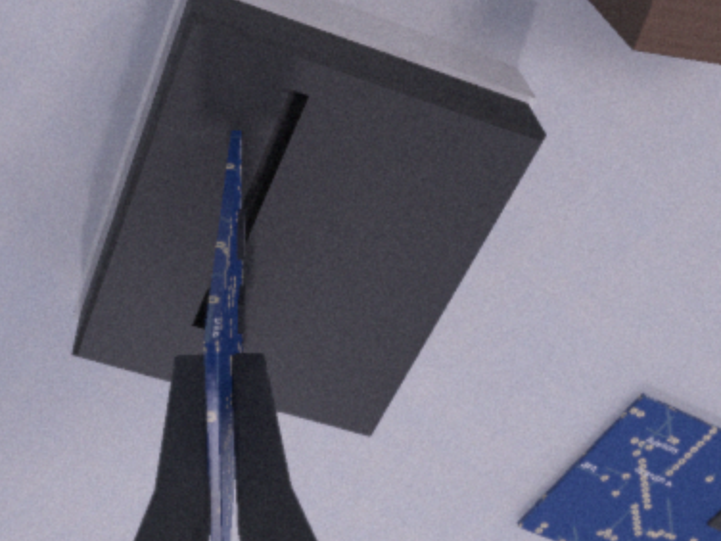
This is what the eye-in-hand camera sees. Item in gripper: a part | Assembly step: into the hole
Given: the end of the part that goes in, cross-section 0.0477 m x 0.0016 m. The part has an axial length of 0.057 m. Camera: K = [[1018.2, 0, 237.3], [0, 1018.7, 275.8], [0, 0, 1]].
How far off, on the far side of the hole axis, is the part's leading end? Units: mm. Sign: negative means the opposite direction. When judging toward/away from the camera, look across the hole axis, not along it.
+6

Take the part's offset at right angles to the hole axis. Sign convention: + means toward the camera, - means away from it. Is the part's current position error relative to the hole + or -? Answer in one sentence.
The error is -.

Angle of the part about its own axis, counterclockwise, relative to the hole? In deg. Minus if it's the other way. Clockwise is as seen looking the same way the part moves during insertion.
+21

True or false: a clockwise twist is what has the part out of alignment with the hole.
False

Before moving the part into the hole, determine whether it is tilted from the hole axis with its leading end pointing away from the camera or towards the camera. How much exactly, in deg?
Away, 1°

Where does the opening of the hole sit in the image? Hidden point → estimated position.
[246, 219]

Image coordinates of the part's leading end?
[237, 257]

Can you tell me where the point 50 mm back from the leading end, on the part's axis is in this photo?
[218, 457]

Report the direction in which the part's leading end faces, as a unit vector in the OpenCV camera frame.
[0.05, -0.54, 0.84]

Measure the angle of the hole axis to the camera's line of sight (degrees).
31°

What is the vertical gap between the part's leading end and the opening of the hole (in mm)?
2 mm

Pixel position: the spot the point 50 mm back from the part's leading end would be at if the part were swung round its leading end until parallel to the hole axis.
[239, 462]

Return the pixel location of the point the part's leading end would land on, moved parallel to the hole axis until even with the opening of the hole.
[237, 249]
